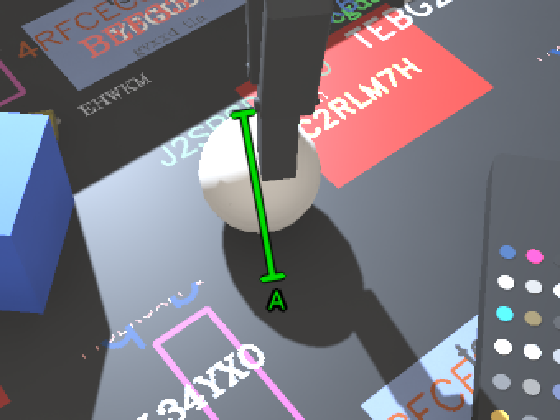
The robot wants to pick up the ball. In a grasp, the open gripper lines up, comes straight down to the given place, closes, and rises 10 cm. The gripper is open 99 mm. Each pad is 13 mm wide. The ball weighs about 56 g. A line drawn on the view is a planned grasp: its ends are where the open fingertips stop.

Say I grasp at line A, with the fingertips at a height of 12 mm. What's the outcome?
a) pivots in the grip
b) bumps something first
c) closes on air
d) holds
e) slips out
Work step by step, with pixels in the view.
Open fingertips: (243, 113) and (272, 277)
Way in: clear.
The fingers overlap it by 44 mm from their tips.
Width at the pads: 56 mm
Once gripped, the pads press on it head-on.
Weight: about 56 g
Center of mass: (259, 171), 1 mm horizontally from the middle of where it's gripped
The pads can hold that.
Answer: d
